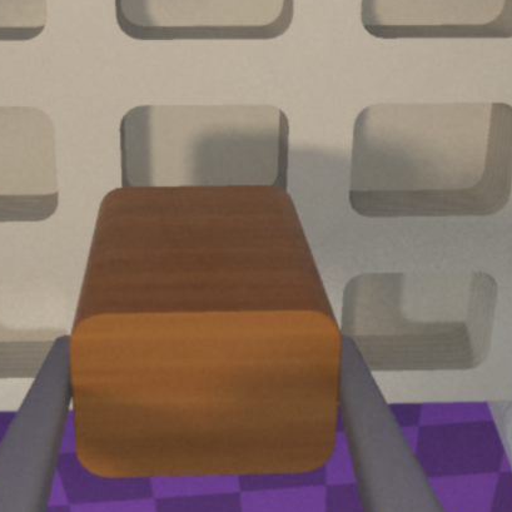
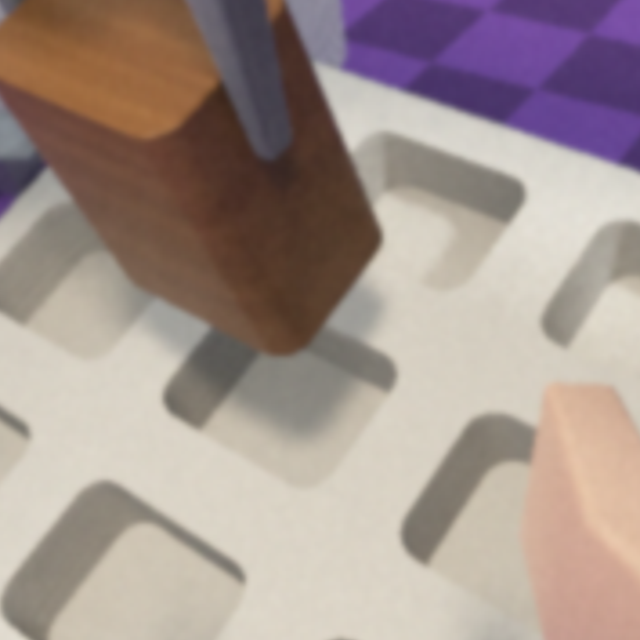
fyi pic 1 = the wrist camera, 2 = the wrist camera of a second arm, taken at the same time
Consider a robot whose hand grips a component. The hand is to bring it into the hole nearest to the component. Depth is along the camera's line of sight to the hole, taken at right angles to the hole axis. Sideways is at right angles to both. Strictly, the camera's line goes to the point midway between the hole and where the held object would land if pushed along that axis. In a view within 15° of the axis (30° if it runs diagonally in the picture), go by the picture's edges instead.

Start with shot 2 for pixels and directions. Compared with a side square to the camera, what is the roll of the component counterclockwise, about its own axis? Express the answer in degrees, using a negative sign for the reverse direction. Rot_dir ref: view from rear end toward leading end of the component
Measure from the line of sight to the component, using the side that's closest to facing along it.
+28

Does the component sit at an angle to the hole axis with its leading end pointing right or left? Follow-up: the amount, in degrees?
0 degrees

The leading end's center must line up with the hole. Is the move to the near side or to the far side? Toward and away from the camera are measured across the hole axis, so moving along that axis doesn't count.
near side

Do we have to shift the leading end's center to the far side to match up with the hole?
no

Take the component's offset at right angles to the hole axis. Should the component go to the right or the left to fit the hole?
It should go to the left.

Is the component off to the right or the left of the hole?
It's off to the right.
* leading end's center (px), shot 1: [197, 249]
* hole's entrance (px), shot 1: [204, 163]
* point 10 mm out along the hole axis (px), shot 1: [205, 175]
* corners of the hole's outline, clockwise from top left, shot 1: [118, 105], [289, 104], [285, 218], [122, 220]
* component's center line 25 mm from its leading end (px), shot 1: [200, 298]
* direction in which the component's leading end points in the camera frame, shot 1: [-0.03, -0.33, 0.94]
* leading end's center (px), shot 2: [252, 253]
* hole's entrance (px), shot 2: [277, 384]
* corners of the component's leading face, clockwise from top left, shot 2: [218, 155], [396, 230], [292, 369], [115, 276]
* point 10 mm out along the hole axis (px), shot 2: [262, 360]
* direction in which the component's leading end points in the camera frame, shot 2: [0.27, 0.61, 0.75]
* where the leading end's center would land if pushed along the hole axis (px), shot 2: [312, 359]
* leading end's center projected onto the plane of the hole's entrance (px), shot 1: [193, 192]
